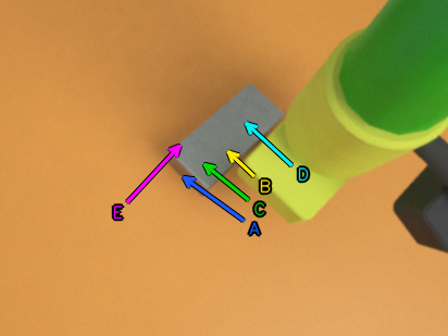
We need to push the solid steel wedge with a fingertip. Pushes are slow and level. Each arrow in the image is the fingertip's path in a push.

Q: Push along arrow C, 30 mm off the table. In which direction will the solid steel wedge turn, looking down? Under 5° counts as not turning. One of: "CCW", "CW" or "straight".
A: CW
